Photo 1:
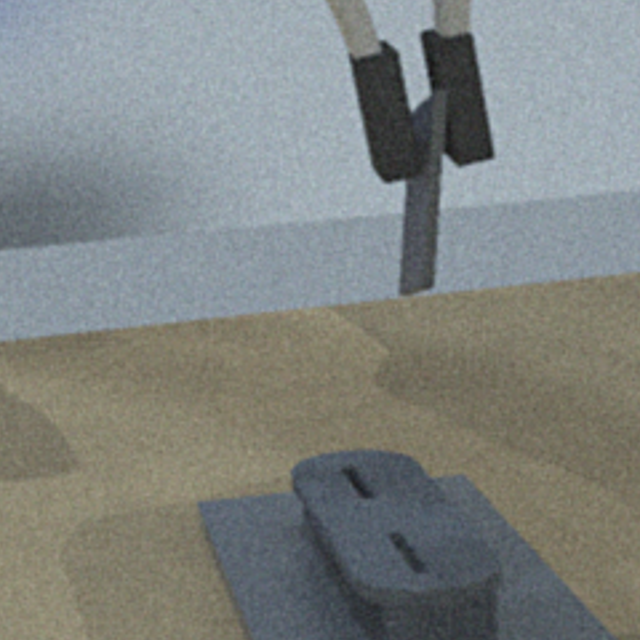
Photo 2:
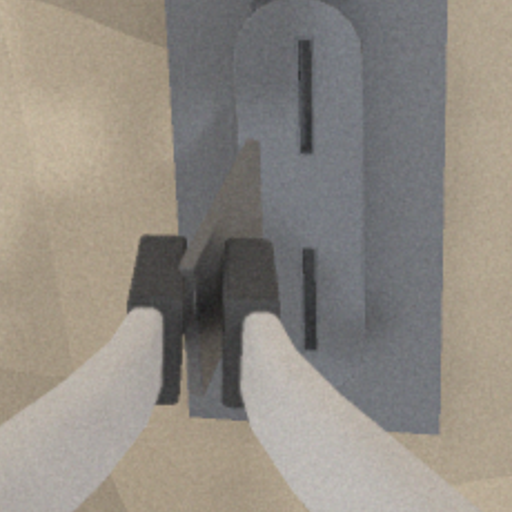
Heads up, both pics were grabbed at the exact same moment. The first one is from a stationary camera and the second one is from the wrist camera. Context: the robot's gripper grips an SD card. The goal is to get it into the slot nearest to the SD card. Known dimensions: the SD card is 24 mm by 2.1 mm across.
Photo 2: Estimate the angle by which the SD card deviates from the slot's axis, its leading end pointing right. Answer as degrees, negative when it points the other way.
+5
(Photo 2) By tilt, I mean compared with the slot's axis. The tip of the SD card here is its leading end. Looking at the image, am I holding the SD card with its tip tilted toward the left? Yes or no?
No
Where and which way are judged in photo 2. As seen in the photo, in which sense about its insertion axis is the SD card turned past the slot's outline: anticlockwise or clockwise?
clockwise
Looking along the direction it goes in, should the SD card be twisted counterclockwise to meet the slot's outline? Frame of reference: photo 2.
Yes.
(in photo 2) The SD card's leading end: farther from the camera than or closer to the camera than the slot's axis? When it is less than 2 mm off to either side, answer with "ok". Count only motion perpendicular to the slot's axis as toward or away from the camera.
Farther
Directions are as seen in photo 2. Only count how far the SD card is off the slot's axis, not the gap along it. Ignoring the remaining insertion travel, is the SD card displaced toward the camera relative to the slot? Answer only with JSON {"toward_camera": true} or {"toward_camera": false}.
{"toward_camera": false}
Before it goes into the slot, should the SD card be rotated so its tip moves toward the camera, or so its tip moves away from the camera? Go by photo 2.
It should be rotated so its tip moves away from the camera.
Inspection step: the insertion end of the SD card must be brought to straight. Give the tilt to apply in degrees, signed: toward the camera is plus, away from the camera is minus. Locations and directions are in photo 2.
-15°
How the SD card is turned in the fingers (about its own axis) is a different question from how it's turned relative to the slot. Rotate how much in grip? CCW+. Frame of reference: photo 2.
-5°
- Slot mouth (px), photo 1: [407, 549]
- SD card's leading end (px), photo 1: [415, 292]
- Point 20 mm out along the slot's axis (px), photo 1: [402, 439]
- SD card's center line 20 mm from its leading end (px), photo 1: [423, 173]
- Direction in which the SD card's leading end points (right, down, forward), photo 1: [-0.07, 0.99, 0.08]
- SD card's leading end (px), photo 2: [255, 200]
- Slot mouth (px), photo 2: [305, 98]
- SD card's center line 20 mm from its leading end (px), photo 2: [218, 278]
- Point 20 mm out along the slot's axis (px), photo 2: [295, 131]
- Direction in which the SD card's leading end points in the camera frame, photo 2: [0.33, -0.48, 0.81]
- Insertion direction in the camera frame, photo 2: [0.19, -0.28, 0.94]
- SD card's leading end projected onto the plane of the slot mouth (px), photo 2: [285, 113]
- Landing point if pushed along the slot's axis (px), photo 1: [426, 541]
